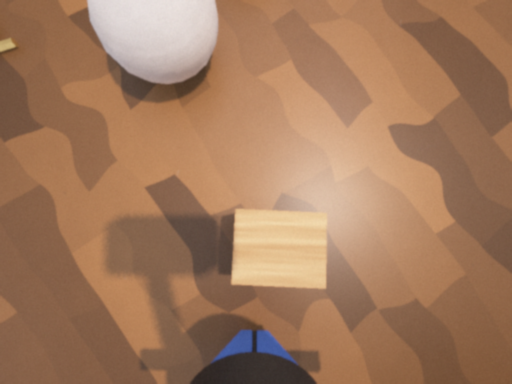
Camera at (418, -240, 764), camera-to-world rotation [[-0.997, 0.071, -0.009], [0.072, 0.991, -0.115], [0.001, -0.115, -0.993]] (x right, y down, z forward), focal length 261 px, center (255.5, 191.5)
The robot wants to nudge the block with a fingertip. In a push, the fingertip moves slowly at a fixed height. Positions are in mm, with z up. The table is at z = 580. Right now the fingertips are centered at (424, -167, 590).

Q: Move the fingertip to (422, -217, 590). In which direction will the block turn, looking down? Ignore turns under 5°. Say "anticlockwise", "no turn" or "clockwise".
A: clockwise
